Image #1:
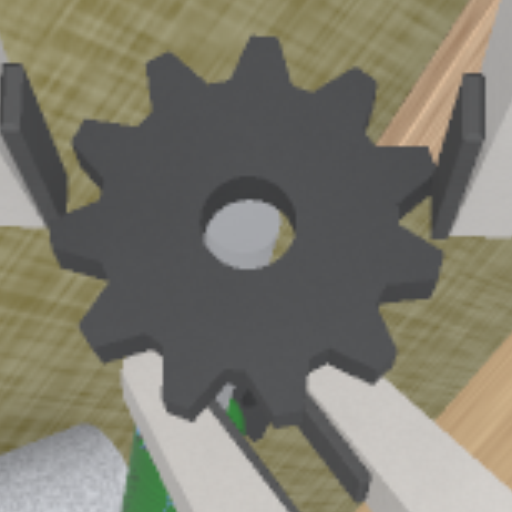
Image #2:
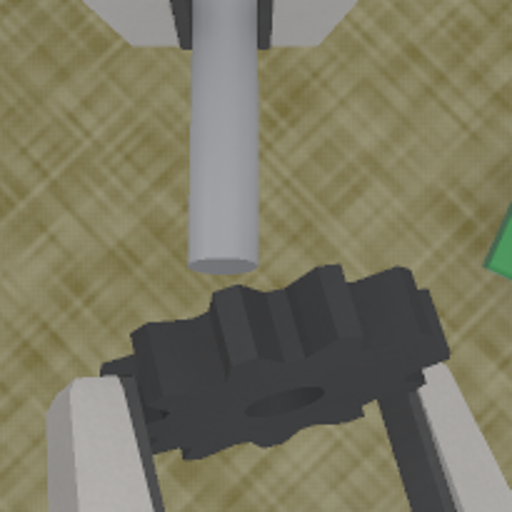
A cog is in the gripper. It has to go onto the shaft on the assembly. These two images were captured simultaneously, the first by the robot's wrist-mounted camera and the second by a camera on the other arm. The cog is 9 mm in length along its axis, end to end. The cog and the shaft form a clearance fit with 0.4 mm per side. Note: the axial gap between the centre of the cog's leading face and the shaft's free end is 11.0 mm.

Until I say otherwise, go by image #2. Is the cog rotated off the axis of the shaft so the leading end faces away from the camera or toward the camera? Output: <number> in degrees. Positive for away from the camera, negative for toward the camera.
8
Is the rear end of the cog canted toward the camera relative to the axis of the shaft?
Yes
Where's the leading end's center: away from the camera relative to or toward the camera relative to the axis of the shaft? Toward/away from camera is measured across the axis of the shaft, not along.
Toward
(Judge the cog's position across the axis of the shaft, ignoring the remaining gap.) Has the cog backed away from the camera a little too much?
No
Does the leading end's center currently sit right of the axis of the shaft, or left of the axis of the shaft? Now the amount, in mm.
5.6 mm right
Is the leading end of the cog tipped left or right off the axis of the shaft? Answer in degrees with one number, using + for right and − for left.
-15
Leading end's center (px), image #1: (249, 244)
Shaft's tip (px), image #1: (241, 218)
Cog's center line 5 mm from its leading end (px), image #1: (248, 231)
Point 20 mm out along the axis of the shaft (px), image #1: (264, 125)
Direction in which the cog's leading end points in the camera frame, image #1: [-0.01, 0.18, 0.98]
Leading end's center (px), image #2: (266, 337)
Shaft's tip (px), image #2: (222, 266)
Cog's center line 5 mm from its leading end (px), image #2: (276, 374)
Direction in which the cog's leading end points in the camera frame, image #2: [-0.25, -0.86, 0.43]
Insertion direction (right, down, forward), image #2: [0.00, -0.95, 0.32]
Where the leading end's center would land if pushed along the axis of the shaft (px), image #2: (266, 251)
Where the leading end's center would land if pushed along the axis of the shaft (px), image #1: (237, 290)
